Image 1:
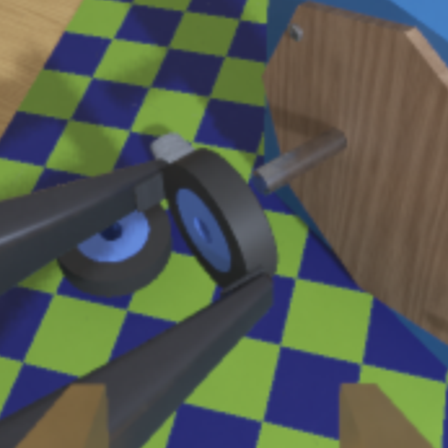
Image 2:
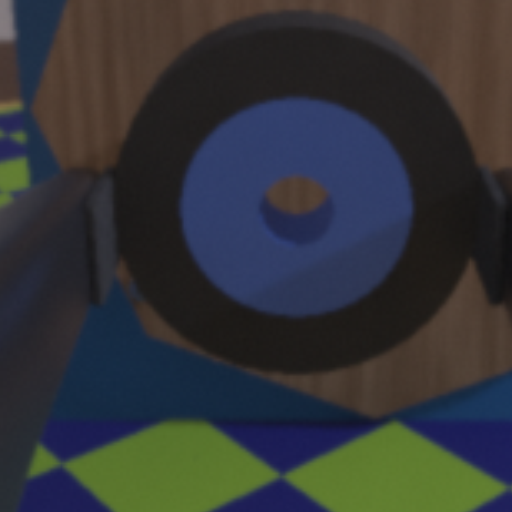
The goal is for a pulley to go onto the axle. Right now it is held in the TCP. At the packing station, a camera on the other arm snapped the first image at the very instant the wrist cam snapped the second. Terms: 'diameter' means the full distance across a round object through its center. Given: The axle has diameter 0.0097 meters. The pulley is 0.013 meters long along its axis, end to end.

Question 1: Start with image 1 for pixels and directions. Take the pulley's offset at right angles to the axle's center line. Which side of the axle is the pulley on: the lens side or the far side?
the lens side
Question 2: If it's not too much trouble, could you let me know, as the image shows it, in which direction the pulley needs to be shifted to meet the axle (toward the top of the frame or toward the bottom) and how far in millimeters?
Toward the top of the frame, 4.2 mm
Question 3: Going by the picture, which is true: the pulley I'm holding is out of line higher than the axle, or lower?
lower
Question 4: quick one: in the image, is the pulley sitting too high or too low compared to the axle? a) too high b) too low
b
